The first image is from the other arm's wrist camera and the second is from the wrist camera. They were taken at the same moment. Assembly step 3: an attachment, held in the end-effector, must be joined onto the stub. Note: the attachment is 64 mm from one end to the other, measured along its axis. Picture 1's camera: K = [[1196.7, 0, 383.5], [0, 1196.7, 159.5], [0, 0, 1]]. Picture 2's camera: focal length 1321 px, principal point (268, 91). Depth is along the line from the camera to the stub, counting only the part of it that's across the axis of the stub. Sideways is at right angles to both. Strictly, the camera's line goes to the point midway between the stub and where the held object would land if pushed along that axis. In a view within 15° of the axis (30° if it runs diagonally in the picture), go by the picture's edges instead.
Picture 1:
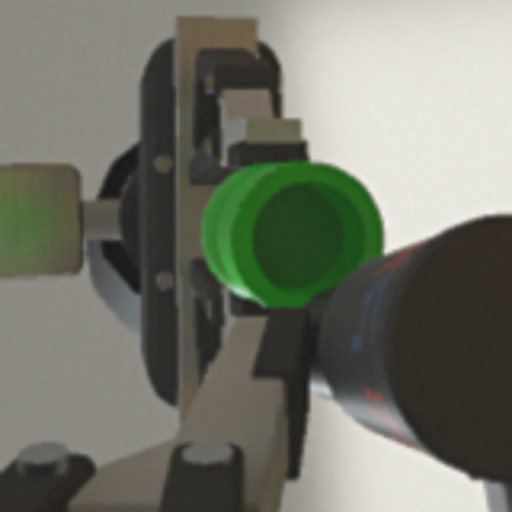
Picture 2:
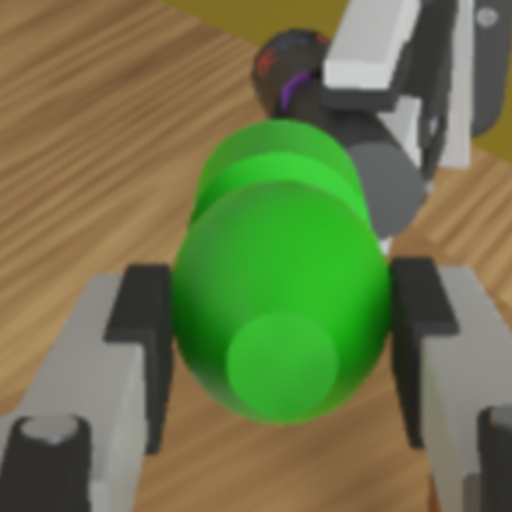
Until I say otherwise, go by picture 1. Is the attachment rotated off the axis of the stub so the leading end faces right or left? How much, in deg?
Right, 3 degrees
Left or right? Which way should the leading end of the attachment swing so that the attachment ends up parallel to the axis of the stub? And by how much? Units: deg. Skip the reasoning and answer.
Left, 3 degrees
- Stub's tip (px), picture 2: (371, 193)
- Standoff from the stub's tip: 1.1 cm
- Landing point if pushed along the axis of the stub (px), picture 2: (269, 178)
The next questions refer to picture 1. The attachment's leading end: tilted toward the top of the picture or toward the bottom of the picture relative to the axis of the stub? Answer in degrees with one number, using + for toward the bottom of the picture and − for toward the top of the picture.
6
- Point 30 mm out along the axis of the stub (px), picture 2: (412, 258)
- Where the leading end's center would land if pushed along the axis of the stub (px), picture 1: (318, 233)
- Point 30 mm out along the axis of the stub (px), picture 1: (318, 342)
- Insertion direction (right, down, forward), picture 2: [-0.12, -0.23, 0.97]
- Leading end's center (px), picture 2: (278, 200)
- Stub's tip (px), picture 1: (345, 343)
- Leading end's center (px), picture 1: (309, 239)
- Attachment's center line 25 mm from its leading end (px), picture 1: (285, 234)
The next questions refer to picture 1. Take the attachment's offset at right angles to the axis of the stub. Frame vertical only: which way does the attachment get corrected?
Toward the bottom
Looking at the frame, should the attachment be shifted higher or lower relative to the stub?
Lower
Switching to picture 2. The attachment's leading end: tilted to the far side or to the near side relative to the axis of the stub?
Far side
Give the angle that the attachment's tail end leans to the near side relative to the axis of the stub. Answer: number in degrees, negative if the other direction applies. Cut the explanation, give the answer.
5
